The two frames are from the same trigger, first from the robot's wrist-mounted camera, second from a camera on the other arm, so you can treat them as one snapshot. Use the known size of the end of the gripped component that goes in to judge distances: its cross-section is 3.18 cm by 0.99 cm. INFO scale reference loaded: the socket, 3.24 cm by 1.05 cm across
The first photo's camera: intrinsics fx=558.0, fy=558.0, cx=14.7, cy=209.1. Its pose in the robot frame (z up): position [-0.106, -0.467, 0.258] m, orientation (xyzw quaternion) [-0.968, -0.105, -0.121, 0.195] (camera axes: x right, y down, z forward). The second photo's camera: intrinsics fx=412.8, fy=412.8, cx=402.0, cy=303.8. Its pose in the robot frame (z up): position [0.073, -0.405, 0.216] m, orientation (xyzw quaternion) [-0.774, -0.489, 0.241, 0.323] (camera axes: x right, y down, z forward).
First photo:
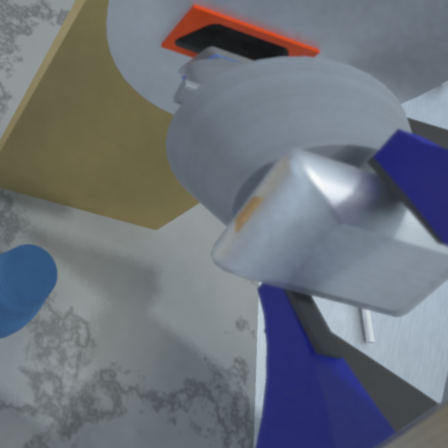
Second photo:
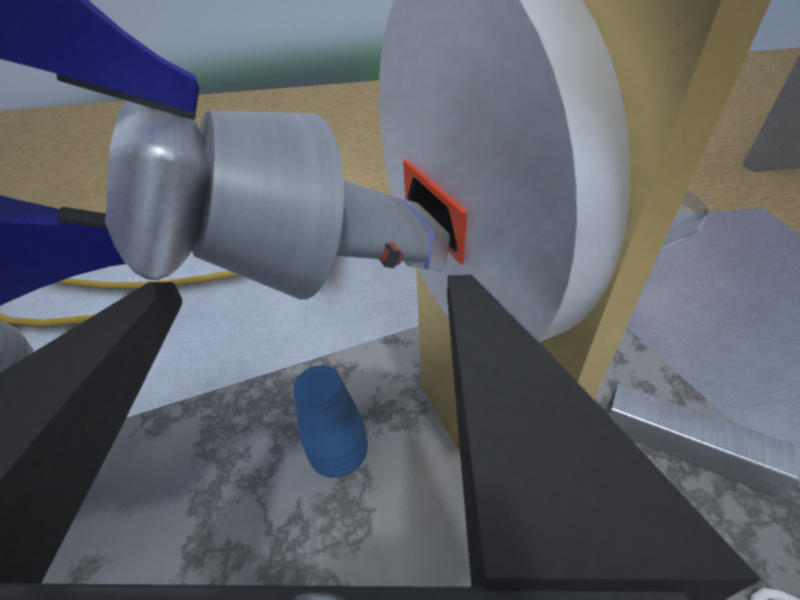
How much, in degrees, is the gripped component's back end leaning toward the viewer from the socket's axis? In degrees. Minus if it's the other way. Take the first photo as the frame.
24
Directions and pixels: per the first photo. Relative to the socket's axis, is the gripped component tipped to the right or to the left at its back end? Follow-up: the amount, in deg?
Right, 16 degrees
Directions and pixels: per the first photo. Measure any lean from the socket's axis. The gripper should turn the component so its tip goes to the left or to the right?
So the tip goes to the right.
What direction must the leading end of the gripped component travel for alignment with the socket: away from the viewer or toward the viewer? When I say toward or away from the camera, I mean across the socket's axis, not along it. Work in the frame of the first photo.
Toward
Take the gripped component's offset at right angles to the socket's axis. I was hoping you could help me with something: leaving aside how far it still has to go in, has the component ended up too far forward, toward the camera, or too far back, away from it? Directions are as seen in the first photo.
back
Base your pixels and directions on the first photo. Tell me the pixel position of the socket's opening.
(238, 49)
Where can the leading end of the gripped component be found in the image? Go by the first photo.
(233, 71)
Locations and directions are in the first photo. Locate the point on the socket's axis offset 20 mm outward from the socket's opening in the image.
(238, 109)
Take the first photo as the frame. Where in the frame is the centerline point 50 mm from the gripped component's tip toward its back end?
(302, 171)
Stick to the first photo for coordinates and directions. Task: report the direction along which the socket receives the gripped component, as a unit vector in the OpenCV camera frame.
[0.16, -0.90, 0.40]
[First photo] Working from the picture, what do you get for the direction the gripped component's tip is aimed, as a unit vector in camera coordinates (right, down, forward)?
[0.00, -0.63, 0.78]
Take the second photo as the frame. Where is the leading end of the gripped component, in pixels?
(427, 232)
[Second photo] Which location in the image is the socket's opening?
(430, 209)
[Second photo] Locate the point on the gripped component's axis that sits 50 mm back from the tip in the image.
(264, 197)
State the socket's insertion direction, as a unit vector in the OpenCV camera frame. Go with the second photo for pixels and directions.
[0.91, -0.31, 0.26]
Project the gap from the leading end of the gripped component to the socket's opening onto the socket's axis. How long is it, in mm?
2.4 mm
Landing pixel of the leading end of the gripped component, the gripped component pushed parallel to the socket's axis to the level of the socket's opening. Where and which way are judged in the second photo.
(434, 229)
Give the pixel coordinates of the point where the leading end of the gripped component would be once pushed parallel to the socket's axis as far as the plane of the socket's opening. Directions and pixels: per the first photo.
(233, 65)
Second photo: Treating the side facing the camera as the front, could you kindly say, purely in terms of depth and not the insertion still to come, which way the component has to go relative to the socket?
Toward the front
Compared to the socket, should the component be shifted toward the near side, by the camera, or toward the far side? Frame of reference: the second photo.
Toward the near side, 1.1 mm.
